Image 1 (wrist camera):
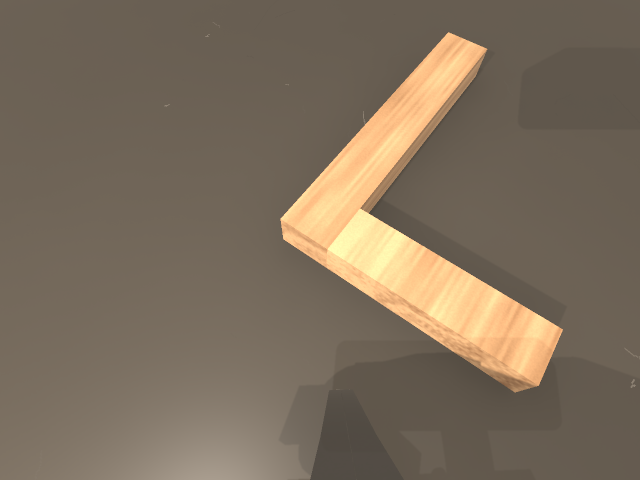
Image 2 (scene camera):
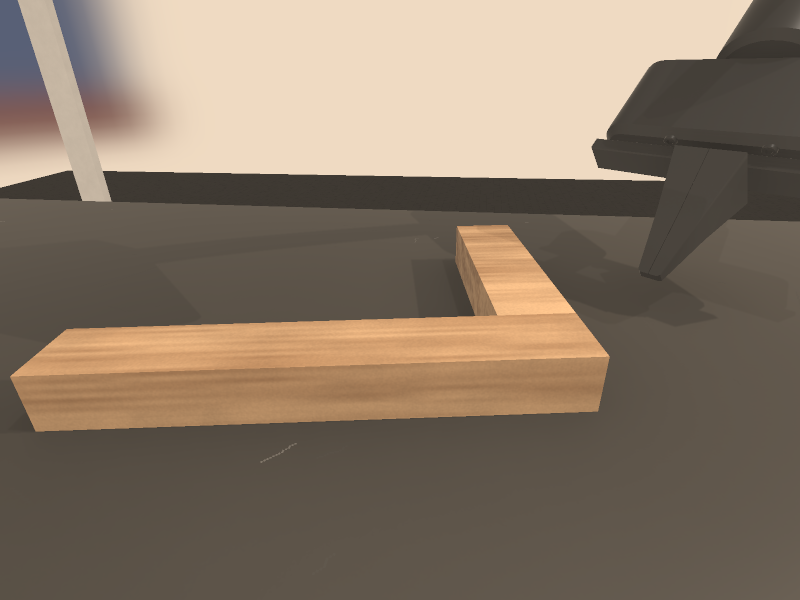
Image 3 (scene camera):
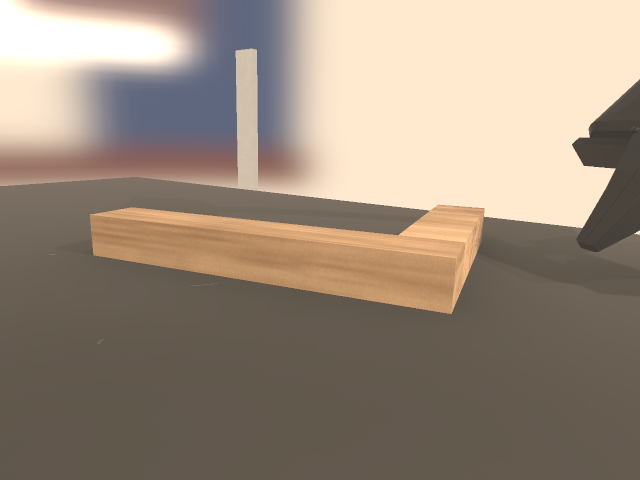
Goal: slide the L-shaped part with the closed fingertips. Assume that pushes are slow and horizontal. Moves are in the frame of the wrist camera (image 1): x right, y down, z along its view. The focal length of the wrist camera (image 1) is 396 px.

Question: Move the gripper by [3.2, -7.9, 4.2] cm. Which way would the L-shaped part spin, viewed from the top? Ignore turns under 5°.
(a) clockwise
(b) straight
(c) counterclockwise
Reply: b

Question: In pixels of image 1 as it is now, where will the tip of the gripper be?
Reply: [406, 185]

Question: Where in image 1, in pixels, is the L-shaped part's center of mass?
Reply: [407, 186]

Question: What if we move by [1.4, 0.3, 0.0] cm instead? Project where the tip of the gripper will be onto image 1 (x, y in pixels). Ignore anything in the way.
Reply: [380, 401]

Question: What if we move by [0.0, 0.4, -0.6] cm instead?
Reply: [341, 411]

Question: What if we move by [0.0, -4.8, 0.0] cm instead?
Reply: [340, 256]

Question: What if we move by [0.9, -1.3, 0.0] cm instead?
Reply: [366, 357]

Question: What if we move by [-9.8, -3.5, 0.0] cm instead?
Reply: [61, 292]

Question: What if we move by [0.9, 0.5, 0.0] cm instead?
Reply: [366, 407]
